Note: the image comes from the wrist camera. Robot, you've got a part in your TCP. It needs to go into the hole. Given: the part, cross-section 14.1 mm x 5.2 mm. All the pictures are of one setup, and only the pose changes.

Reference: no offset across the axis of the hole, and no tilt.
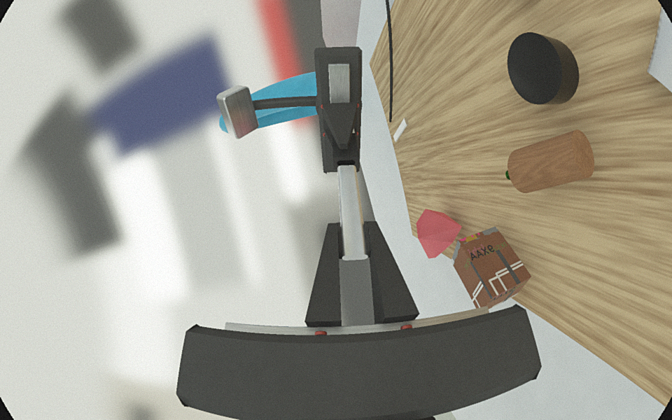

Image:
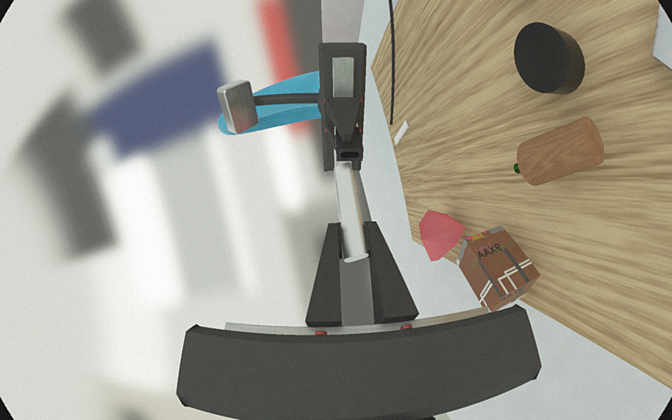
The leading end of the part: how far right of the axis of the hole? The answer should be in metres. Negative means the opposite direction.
-0.0068
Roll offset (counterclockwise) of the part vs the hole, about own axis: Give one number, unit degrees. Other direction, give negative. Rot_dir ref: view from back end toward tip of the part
24
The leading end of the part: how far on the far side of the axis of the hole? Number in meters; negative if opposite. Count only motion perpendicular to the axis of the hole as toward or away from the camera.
0.0074
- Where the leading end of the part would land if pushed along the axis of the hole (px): (342, 163)
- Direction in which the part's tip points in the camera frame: [-0.08, -0.75, 0.66]

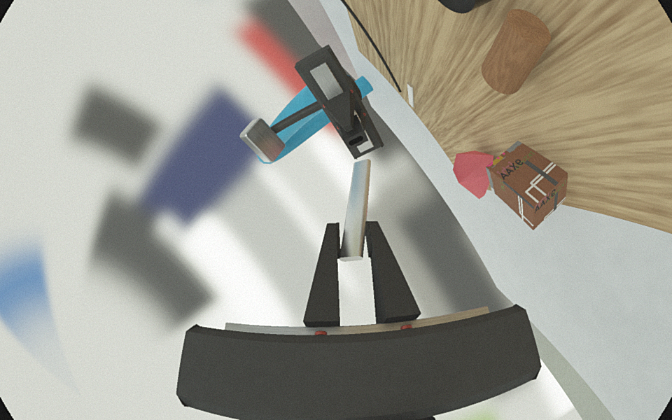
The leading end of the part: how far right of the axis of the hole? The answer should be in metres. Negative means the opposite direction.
-0.0007
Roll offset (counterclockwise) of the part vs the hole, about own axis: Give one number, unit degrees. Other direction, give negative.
-2
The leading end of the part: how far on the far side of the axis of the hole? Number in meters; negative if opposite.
-0.0044
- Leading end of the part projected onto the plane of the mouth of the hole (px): (354, 136)
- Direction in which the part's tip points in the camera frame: [0.15, -0.79, 0.60]

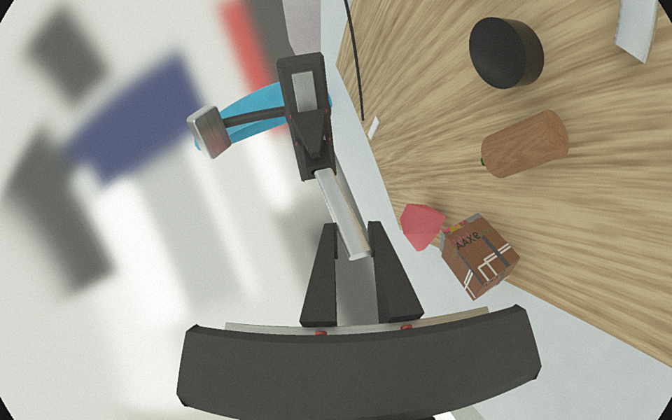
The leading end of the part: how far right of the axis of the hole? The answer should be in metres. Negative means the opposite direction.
0.0024
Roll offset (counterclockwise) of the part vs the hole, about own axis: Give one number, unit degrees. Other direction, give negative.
-3
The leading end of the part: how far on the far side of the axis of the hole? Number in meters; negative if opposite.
-0.0035
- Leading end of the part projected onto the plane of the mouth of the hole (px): (322, 167)
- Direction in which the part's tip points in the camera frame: [-0.30, -0.68, 0.67]
